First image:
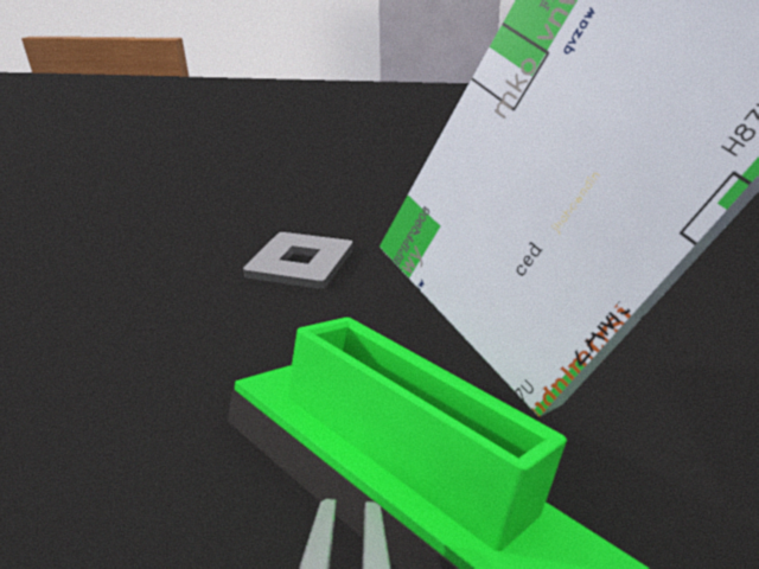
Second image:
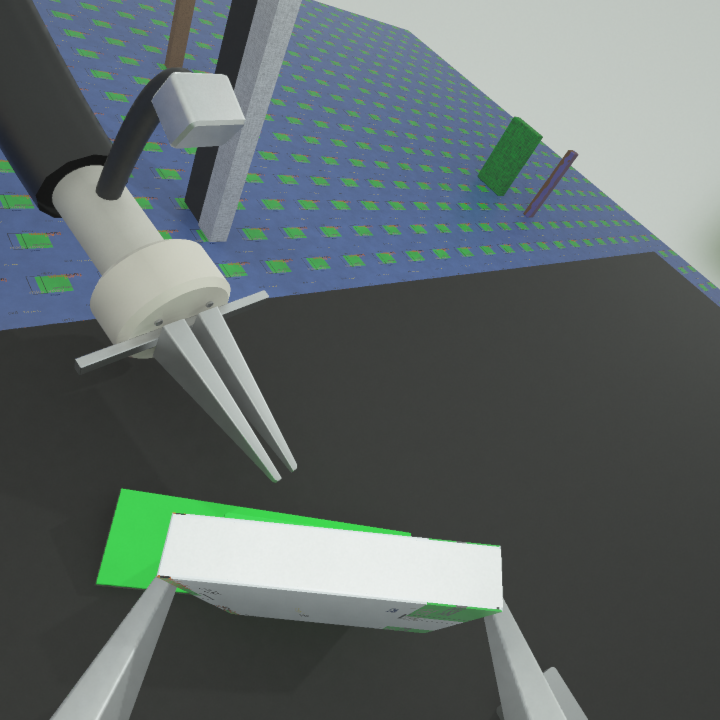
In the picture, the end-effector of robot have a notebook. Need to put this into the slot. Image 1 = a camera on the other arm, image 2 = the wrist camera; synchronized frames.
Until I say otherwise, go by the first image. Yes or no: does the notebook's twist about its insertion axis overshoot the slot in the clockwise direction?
Yes

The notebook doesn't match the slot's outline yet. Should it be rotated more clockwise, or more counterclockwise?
It should be rotated more counterclockwise.

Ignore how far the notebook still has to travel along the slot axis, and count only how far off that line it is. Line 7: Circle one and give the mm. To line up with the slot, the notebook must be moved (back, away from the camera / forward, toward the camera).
Forward, toward the camera, 21.1 mm

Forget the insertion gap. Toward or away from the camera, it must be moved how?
Toward the camera

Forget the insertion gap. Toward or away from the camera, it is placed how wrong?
Too far away from the camera

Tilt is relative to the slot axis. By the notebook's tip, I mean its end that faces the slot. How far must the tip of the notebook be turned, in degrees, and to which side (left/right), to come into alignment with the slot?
18 degrees, right

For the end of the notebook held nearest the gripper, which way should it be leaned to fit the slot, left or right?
left

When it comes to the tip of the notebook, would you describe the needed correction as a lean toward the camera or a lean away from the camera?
Toward

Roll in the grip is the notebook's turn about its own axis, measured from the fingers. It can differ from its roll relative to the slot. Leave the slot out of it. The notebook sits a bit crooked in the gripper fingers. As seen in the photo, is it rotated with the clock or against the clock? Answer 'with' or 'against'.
with

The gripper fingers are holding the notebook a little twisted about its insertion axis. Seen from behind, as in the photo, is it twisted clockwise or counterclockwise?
Clockwise

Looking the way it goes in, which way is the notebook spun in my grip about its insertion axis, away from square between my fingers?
Clockwise

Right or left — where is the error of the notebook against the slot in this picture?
Right
